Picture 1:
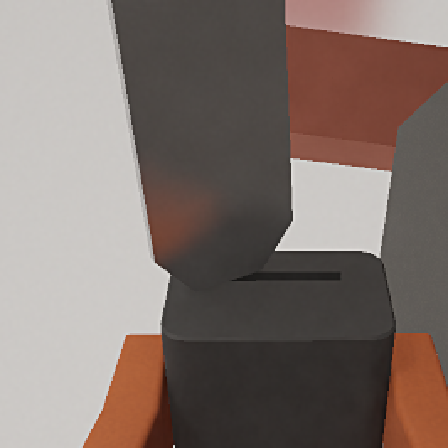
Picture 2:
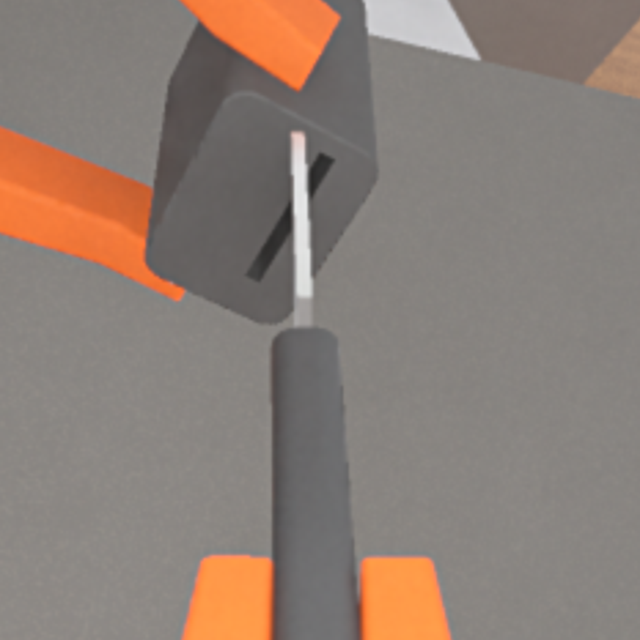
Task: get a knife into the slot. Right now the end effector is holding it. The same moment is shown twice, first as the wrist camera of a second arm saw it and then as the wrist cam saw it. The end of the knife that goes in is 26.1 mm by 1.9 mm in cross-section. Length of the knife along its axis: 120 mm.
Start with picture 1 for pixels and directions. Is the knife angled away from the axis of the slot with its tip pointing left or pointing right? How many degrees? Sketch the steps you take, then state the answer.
Tip at x=228, y=279
30 mm back along its center line: x=210, y=107
If it were straight, that would be at x=219, y=107
The difference has a component of 8.8 px left
At about 6.61 px/mm, that's 8.8 / 6.61 = 1.3 mm
Its tail end leans asin(1.3 / 30) = 2° that way, so its tip points right
Answer: right, 2°
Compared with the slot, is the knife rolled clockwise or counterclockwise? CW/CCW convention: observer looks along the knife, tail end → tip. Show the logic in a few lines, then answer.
Across its tip, its midline runs from x=194, y=290 to x=260, y=269
Matched to the slot, that would run from x=190, y=281 to x=265, y=278
So it's rolled about 29° counterclockwise
Answer: counterclockwise
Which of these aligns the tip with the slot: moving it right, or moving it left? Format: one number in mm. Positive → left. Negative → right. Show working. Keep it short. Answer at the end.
Tip at x=228, y=279, slot at x=265, y=276
Gap along the axis ≈ 0.4 mm
Pushed straight in, it lands at x=228, y=281
Its miss has a component of 37.3 px left
Scale that way ≈ 5.63 px/mm
Offset = 37.3 / 5.63 = 6.6 mm
Answer: -6.6
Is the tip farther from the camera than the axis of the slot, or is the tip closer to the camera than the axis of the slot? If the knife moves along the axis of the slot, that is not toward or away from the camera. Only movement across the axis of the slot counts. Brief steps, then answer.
Picture 1: tip at x=228, y=279, slot at x=265, y=276
Picture 2: tip at x=297, y=186, slot at x=288, y=220
Let g be the gap along the axis, d the offset away from picture 1's camera, and s the offset to the right in picture 1
s ≈ -6.6 mm
In picture 1 it looks -0.5 mm out along the axis: 0.86 g + 0.51 d + 0.01 s = -0.5
In picture 2 it looks 1.5 mm across the axis (right is positive): 0.9 d - 0.43 s = 1.5
Solving: g = 0.4 mm, d = -1.5 mm
Answer: closer
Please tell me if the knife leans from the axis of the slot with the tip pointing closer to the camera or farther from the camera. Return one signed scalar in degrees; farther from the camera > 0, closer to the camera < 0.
0
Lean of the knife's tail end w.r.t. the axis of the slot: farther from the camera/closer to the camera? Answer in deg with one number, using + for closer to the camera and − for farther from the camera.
0
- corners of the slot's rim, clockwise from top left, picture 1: x=190, y=272, x=340, y=272, x=341, y=280, x=188, y=281
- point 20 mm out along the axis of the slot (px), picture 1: x=263, y=168
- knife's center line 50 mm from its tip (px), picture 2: x=304, y=361
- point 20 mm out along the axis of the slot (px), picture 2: x=287, y=287
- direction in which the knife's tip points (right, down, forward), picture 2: [-0.03, -0.73, 0.68]
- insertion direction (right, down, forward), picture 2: [-0.01, -0.76, 0.65]
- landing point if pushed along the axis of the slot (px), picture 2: x=297, y=184
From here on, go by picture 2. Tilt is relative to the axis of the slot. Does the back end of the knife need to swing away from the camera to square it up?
Yes
